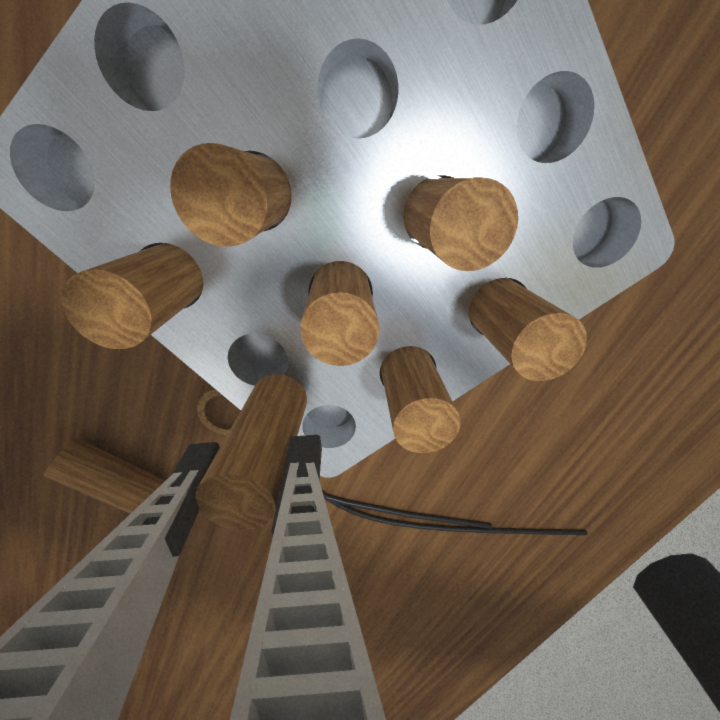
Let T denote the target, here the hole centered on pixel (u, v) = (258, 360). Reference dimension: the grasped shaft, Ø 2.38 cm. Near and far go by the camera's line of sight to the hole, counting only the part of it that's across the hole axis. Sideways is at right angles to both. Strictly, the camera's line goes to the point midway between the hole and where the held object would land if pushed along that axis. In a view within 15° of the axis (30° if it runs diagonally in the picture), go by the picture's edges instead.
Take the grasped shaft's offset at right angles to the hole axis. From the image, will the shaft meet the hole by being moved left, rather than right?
Yes
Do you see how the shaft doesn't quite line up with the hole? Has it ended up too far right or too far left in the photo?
It's ended up too far right.
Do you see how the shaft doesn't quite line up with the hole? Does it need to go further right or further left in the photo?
It needs to go further left.
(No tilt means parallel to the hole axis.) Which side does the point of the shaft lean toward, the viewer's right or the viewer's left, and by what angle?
The viewer's right, 3.7°
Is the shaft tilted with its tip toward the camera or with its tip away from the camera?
It's tilted 2.4° with its tip toward the camera.
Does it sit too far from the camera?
Yes.
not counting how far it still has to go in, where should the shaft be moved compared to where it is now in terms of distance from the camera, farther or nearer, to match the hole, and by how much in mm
nearer, 10 mm
